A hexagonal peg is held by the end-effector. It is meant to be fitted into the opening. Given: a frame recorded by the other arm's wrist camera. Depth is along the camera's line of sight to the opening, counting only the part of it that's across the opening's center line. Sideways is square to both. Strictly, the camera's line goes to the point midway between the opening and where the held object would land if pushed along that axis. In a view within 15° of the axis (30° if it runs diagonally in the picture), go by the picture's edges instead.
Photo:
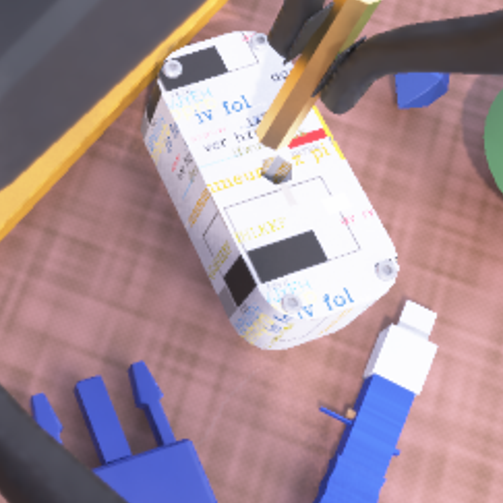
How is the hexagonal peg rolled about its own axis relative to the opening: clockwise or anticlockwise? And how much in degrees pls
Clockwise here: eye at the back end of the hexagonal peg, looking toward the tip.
12° anticlockwise

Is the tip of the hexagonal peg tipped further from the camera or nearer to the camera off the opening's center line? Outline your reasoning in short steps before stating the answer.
Tip at (271,138)
30 mm back along its center line: (328,45)
If it were straight, that would be at (313,72)
The difference has a component of 35.4 px further from the camera
At about 3.83 px/mm, that's 35.4 / 3.83 = 9.2 mm
Its back end leans asin(9.2 / 30) = 18° that way, so its tip points nearer to the camera
Final answer: Nearer
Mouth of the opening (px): (276,169)
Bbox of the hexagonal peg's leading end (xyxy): [255, 126, 287, 150]
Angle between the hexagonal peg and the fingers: 28°

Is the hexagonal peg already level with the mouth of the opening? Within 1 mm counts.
No
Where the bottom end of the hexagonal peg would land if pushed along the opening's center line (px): (254,164)
